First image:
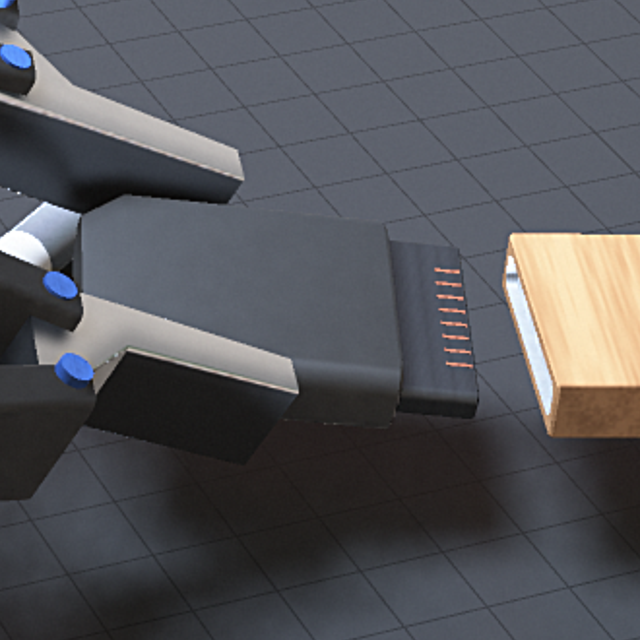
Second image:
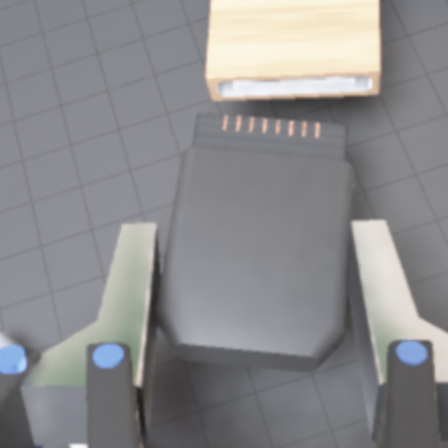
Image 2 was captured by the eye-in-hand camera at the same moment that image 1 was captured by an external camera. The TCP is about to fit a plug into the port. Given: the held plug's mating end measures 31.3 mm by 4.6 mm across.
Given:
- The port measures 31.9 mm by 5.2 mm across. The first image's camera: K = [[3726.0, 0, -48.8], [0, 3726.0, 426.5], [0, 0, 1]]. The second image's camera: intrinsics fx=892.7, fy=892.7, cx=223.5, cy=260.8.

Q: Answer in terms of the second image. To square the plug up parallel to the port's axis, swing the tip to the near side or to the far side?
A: Near side

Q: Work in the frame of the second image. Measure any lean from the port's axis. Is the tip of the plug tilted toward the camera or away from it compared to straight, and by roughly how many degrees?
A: Away from the camera, 5°

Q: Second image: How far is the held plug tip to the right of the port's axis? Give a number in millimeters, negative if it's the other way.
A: -4.2

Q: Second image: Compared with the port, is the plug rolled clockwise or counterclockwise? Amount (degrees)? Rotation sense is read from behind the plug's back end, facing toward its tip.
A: Clockwise, 7°

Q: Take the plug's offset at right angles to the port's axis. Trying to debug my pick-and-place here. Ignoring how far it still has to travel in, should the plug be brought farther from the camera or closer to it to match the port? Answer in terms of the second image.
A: Closer

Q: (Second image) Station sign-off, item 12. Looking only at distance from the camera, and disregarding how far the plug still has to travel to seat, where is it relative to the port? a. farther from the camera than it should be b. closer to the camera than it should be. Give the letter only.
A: a

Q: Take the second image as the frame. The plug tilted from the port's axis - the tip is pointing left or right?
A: Right

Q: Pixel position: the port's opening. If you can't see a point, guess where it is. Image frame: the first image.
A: [528, 333]

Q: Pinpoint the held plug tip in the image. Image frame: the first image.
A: [465, 331]

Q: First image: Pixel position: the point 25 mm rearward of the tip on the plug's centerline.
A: [282, 313]

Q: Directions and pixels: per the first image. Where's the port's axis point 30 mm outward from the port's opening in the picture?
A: [304, 333]

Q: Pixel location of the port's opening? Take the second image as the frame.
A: [293, 86]

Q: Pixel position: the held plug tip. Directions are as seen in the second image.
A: [271, 124]

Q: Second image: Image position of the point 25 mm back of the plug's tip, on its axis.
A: [260, 227]

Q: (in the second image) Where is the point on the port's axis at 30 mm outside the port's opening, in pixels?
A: [290, 214]

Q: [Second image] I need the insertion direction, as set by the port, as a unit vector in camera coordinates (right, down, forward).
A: [0.05, -0.91, 0.42]

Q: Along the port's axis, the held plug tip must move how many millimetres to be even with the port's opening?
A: 7.4 mm

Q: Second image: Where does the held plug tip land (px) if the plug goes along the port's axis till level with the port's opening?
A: [272, 95]

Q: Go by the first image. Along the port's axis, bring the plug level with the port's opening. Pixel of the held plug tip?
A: [519, 331]
